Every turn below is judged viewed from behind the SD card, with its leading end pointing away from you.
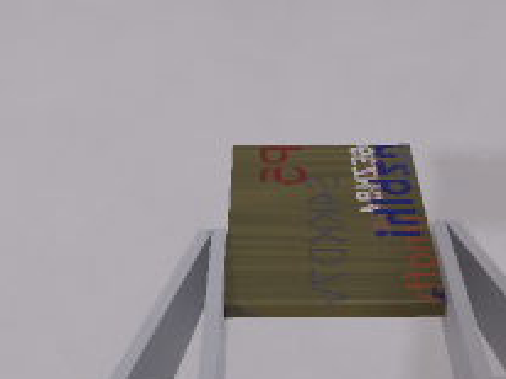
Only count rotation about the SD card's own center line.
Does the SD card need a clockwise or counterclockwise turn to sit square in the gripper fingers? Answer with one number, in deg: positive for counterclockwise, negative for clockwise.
2
